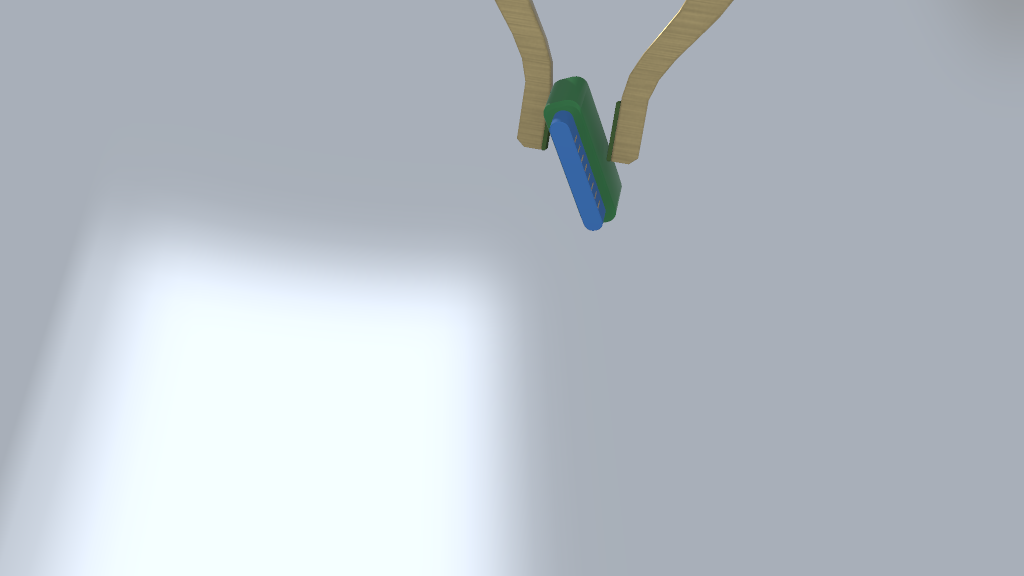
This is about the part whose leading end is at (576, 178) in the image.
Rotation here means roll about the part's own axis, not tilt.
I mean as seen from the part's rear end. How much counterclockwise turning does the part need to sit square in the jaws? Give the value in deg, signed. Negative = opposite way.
+24

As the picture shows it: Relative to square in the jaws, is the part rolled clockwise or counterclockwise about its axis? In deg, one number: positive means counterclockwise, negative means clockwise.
+24

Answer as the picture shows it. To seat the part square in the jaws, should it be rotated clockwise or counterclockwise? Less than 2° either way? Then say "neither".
Clockwise
